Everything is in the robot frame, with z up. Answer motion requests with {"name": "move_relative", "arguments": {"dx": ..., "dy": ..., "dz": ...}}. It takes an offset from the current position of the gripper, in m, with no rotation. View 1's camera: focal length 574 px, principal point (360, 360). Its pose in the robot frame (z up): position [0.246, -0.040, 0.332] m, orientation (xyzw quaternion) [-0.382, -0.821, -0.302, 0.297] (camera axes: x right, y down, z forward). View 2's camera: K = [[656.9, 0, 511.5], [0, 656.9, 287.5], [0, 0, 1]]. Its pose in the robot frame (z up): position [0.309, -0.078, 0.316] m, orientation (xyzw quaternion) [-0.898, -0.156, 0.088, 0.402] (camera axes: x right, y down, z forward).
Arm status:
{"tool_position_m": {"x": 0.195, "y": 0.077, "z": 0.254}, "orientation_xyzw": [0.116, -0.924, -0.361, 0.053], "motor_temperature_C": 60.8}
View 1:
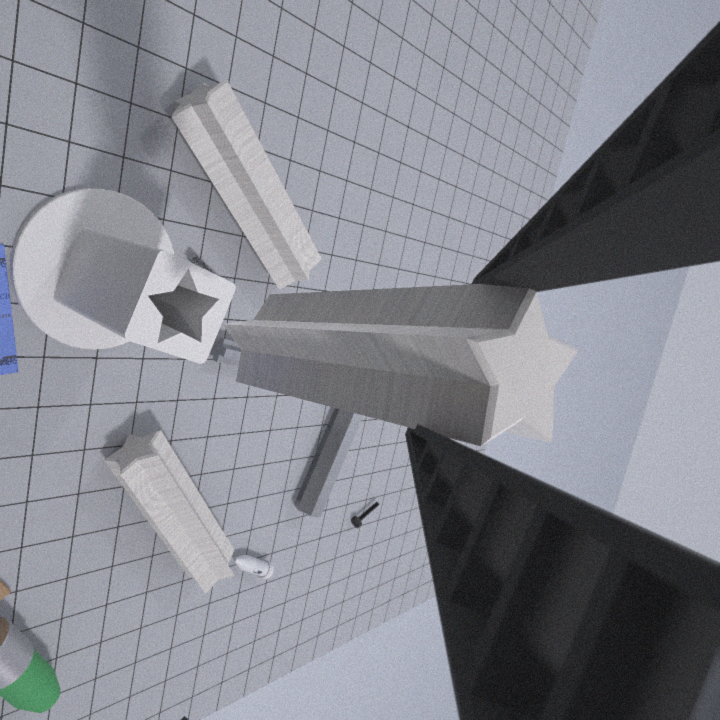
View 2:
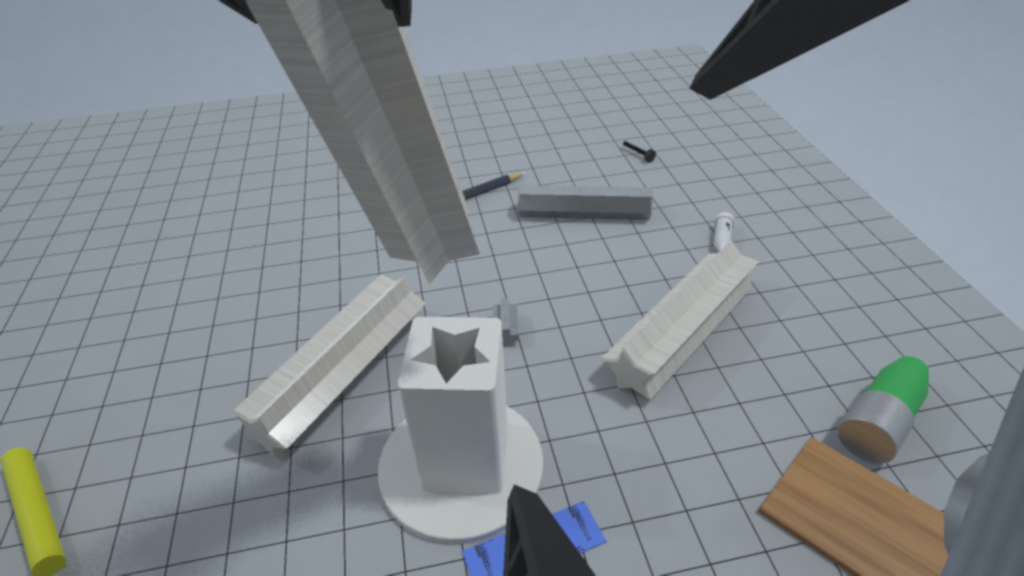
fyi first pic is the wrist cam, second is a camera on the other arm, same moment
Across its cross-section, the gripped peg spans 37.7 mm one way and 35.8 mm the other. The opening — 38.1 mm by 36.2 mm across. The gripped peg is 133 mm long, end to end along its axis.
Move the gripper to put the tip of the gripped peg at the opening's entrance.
{"name": "move_relative", "arguments": {"dx": 0.000, "dy": 0.000, "dz": -0.063}}
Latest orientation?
[0.116, -0.924, -0.361, 0.053]
